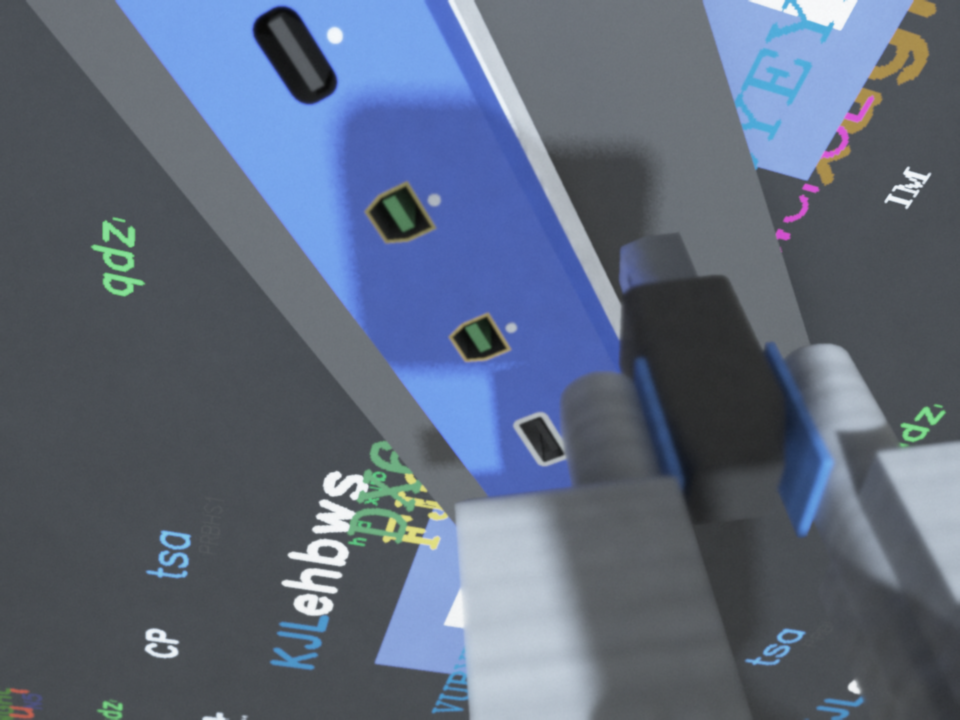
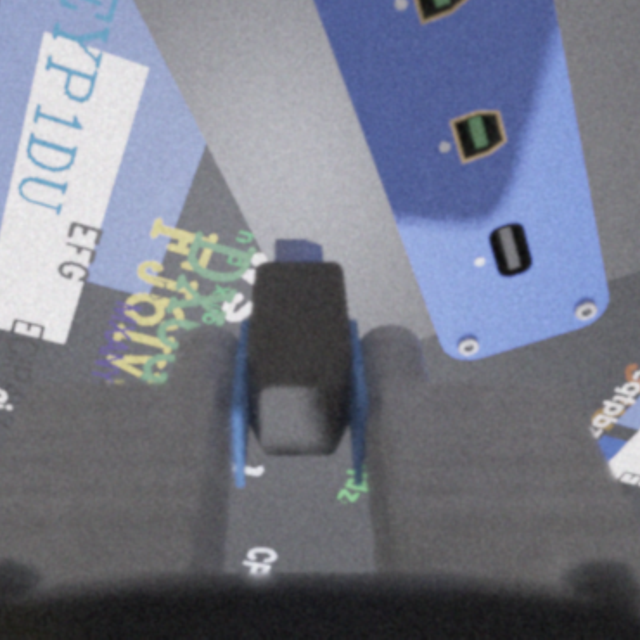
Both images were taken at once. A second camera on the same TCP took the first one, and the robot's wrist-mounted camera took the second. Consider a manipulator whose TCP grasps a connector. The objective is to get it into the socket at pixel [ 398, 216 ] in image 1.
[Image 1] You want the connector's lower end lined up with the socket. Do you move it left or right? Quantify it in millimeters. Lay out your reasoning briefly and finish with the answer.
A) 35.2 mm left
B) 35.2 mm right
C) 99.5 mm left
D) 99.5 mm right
Tip at (647, 259), socket at (398, 216)
Gap along the axis ≈ 29.7 mm
Pushed straight in, it lands at (612, 160)
Its miss has a component of 218.8 px right
Scale that way ≈ 6.22 px/mm
Offset = 218.8 / 6.22 = 35.2 mm
Final answer: A
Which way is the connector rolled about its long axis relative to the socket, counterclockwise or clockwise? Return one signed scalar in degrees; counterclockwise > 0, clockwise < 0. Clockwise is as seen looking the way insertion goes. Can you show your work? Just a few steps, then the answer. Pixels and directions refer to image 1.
Across its tip, its midline runs from (619, 263) to (676, 256)
Matched to the socket, that would run from (621, 271) to (674, 248)
So it's rolled about 21° clockwise
Final answer: -21
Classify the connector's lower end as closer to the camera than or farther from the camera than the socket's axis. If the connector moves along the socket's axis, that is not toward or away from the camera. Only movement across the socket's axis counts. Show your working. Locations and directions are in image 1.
Image 1: tip at (647, 259), socket at (398, 216)
Image 2: tip at (298, 260), socket at (479, 134)
Let g be the gap along the axis, d the offset away from image 1's camera, and s the offset to the right in image 1
s ≈ 35.2 mm
In image 1 it looks 1.2 mm out along the axis: 0.48 g + 0.84 d - 0.24 s = 1.2
In image 2 it looks 3.5 mm out along the axis: 0.52 g - 0.72 d - 0.46 s = 3.5
Solving: g = 30.0 mm, d = -5.7 mm
Final answer: closer
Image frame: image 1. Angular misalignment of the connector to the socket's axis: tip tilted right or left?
left
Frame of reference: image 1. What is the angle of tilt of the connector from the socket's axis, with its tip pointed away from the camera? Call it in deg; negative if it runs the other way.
-7
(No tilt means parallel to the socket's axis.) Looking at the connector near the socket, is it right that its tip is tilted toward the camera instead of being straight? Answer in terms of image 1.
Yes
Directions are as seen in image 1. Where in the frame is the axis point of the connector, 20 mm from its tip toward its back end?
(688, 371)
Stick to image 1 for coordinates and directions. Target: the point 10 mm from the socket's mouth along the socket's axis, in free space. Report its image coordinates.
(394, 247)
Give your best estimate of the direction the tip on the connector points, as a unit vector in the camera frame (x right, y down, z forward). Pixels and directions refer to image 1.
[-0.08, -0.71, 0.70]
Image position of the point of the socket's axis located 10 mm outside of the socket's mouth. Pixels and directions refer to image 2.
(493, 160)
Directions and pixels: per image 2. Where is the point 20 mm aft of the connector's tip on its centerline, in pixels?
(299, 336)
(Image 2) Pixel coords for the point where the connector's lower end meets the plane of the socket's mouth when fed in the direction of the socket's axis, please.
(290, 166)
